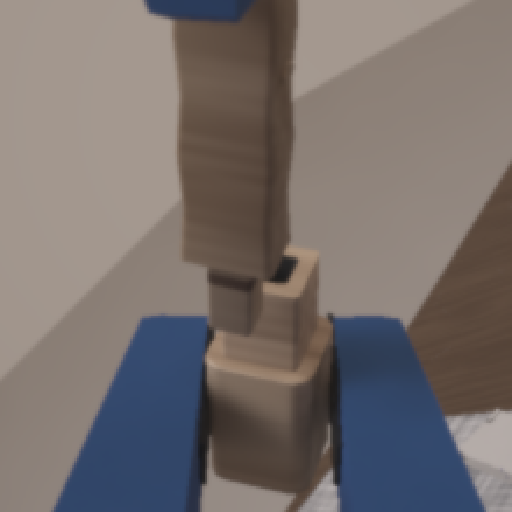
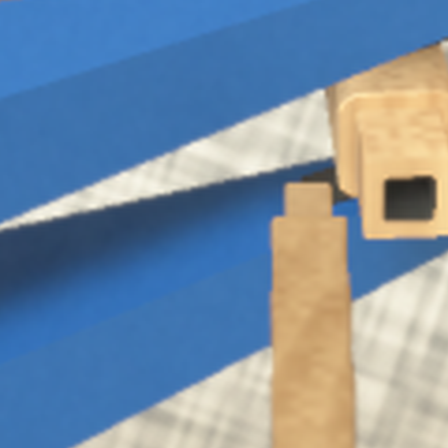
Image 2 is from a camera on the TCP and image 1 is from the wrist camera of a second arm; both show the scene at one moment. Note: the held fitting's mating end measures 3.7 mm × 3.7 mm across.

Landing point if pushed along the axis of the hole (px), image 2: x=308, y=199

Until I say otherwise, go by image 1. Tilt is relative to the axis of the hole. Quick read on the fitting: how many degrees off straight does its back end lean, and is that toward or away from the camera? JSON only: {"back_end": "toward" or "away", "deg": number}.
{"back_end": "toward", "deg": 3.3}

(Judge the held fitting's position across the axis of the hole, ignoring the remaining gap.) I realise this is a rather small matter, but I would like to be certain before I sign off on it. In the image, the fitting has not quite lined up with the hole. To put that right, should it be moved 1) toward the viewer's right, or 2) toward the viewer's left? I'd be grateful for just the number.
1

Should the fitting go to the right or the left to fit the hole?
It should go to the right.
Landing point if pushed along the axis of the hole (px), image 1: x=236, y=321
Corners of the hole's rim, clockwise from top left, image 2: x=384, y=178, x=435, y=176, x=434, y=219, x=383, y=222
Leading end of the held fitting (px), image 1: x=236, y=318
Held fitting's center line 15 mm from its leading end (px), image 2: x=311, y=317

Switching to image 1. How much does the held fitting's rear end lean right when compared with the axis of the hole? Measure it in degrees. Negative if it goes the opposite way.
1.2
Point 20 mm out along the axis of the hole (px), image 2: x=440, y=348

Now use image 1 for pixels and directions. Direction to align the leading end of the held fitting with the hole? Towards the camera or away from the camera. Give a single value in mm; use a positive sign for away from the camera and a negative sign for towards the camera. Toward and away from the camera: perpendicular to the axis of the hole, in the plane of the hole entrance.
7.7

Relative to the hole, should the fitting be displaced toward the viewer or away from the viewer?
Away from the viewer
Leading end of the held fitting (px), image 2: x=308, y=201
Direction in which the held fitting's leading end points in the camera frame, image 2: [-0.01, -0.54, 0.84]
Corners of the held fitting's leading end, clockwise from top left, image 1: x=222, y=300, x=263, y=309, x=250, y=338, x=207, y=328
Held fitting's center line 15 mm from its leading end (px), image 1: x=235, y=170
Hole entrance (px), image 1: x=270, y=267
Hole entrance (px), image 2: x=409, y=199
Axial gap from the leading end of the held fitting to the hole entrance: 0.3 mm

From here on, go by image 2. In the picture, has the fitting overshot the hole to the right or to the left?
It has overshot to the left.

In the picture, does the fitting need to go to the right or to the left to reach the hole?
It needs to go to the right.
